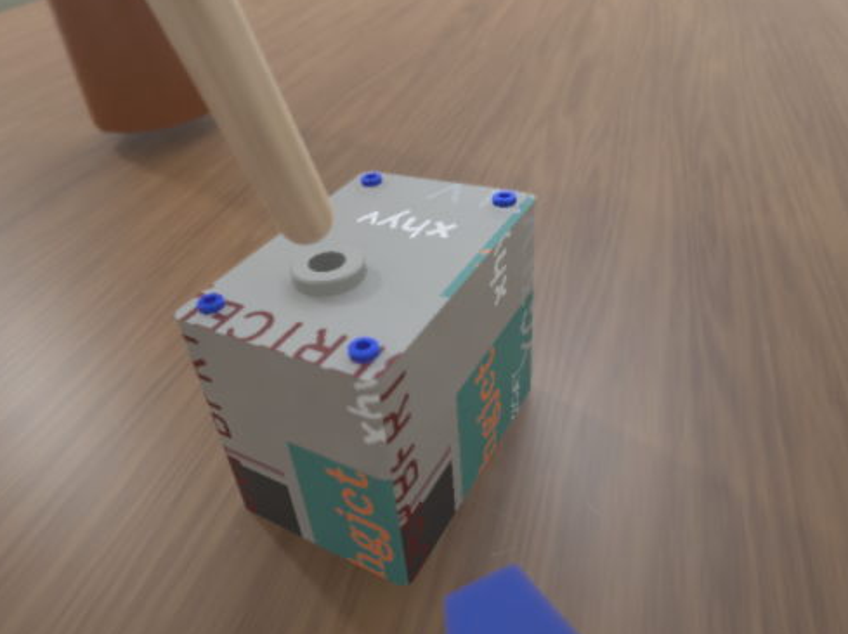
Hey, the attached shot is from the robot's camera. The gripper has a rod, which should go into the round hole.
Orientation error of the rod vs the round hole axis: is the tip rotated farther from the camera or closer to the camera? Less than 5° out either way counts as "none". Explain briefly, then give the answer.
If it were straight, the rod would be seen about 63° from end-on
It's seen about 49° from end-on
Its rear end leans 63 - 49 = 14° closer to the camera, so its tip points farther from the camera
=> farther
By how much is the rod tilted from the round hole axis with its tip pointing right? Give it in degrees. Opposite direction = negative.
12
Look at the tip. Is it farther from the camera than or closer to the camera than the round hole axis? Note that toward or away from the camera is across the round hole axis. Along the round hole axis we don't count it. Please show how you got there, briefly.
Tip at (314, 235), round hole at (326, 261)
Gap along the axis ≈ 22.7 mm
Pushed straight in, it lands at (341, 373)
Its miss has a component of 111.5 px closer to the camera
Scale that way ≈ 3.41 px/mm
Offset = 111.5 / 3.41 = 32.7 mm
=> closer
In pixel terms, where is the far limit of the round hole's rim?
(325, 252)
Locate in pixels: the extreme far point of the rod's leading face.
(312, 226)
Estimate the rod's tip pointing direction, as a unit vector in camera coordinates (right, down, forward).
[0.29, 0.57, 0.77]
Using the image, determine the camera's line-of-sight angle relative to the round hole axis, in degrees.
60
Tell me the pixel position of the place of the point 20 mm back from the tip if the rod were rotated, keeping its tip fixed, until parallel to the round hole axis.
(281, 69)
